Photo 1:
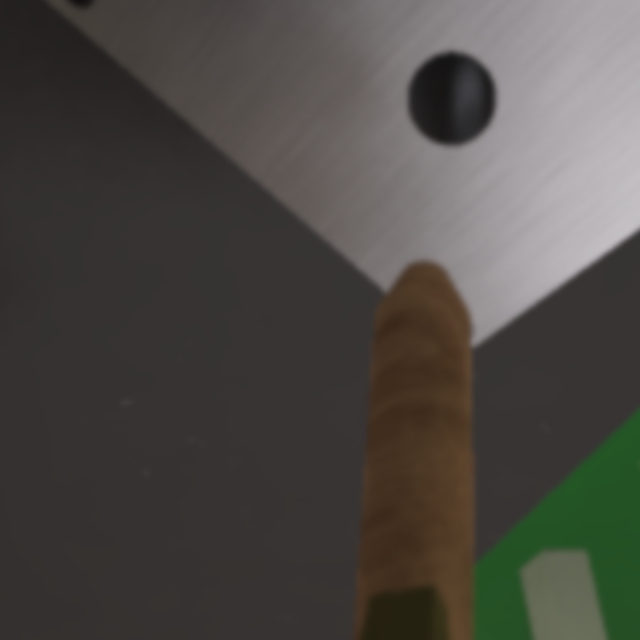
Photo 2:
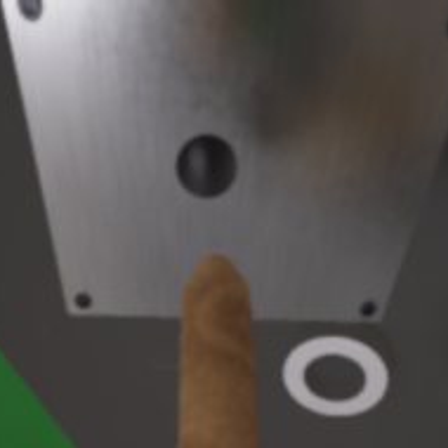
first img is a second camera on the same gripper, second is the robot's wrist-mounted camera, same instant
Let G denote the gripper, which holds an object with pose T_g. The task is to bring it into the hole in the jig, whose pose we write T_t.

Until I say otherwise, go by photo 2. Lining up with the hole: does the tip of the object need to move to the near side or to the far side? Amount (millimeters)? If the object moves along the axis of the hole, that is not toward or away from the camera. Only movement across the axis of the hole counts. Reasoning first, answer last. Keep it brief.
Photo 2: tip at (215,271), hole at (206,167)
Photo 1: tip at (424,283), hole at (451,101)
Let g be the gap along the axis, d the offset away from photo 2's camera, and s the offset to the right in photo 2
s ≈ 1.8 mm
In photo 2 it looks 18.4 mm out along the axis: 0.5 g + 0.87 d - 0.01 s = 18.4
In photo 1 it looks 22.7 mm out along the axis: 0.5 g - 0.63 d - 0.6 s = 22.7
Solving: g = 43.1 mm, d = -3.6 mm
Final answer: 3.6 mm to the far side

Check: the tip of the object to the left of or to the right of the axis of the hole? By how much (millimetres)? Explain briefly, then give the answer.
Tip at (215,271), hole at (206,167)
Gap along the axis ≈ 43.2 mm
Pushed straight in, it lands at (213,152)
Its miss has a component of 7.4 px right
Scale that way ≈ 4.03 px/mm
Offset = 7.4 / 4.03 = 1.8 mm
Final answer: 1.8 mm right
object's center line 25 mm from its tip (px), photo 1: (420,409)
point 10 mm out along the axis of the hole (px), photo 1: (451,137)
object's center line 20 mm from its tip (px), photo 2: (217,339)
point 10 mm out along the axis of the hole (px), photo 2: (206,192)
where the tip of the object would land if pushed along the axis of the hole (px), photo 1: (430,108)
